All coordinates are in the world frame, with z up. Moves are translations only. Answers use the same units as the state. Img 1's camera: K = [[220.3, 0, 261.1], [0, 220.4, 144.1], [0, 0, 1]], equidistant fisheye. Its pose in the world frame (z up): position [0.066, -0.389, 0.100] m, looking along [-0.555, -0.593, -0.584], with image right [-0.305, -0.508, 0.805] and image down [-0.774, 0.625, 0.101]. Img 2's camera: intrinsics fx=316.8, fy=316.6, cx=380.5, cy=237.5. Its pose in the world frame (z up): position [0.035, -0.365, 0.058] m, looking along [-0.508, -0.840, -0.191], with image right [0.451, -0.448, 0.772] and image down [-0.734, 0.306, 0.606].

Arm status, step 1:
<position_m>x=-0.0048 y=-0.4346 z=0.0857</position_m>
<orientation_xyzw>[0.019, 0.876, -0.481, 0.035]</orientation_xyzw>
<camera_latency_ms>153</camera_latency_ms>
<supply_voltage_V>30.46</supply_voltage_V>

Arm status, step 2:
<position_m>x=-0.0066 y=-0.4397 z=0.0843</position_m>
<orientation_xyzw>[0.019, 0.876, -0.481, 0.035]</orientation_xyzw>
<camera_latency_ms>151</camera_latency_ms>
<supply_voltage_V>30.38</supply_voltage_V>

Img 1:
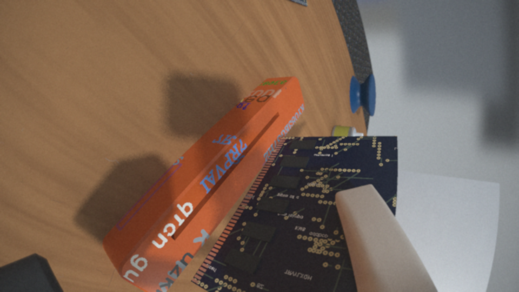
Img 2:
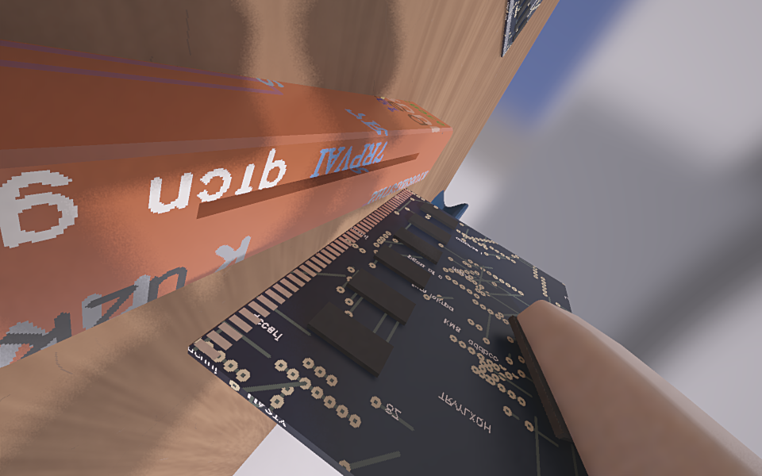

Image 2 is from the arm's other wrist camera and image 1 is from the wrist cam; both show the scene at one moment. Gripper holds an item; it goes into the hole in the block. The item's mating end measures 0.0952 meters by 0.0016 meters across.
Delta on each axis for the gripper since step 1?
x=-0.0018 y=-0.0051 z=-0.0014
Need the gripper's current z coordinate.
0.0843
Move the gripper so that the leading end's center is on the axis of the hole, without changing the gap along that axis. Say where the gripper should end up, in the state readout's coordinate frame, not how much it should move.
x=0.0036 y=-0.4507 z=0.0843
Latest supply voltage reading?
30.38 V
